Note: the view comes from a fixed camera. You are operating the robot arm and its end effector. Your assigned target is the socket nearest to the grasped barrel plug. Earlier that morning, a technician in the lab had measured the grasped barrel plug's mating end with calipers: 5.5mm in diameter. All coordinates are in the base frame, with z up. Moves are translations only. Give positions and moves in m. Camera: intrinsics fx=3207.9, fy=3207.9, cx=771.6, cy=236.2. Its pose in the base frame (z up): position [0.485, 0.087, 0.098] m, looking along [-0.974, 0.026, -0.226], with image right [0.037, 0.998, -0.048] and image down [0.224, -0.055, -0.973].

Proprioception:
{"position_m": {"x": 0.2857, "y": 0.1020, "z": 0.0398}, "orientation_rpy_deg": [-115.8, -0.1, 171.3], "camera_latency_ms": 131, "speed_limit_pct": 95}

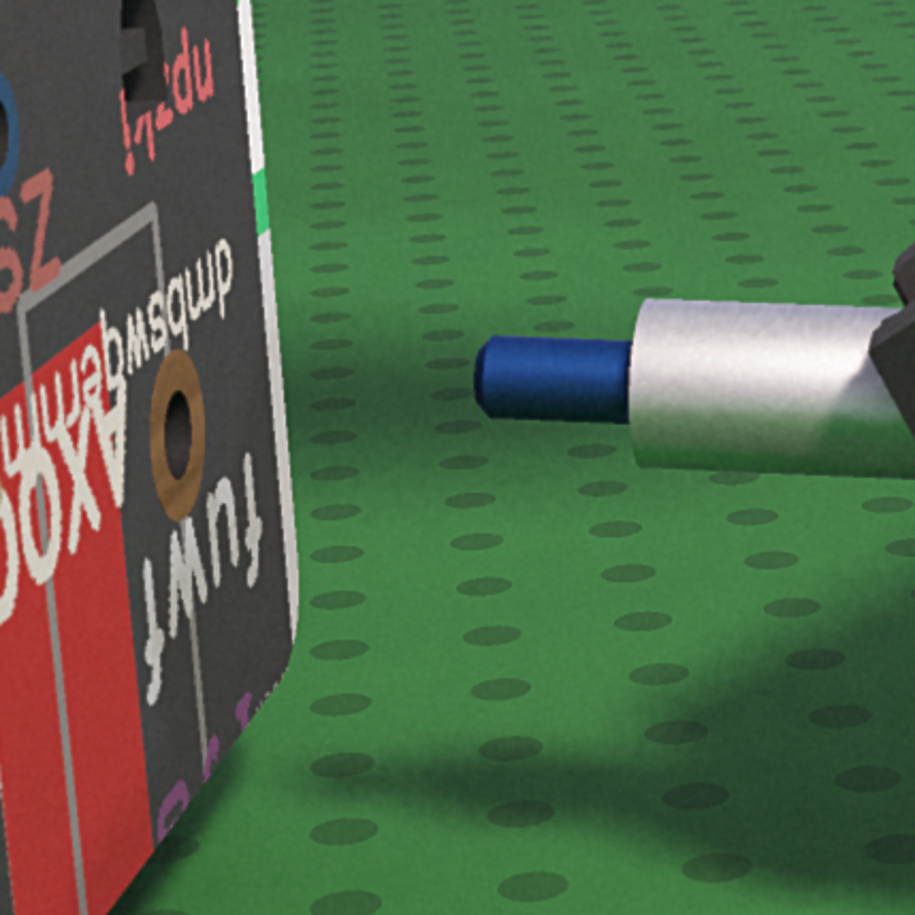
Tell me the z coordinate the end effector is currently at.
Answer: 0.0398 m
